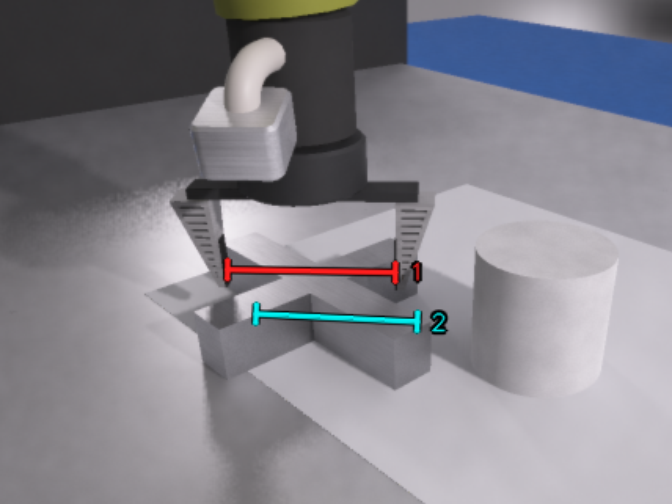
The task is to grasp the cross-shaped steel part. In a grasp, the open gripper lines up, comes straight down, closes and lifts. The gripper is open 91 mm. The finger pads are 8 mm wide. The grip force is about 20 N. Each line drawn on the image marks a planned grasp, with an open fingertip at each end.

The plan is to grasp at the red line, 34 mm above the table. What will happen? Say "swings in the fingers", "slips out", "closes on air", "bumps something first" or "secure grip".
closes on air
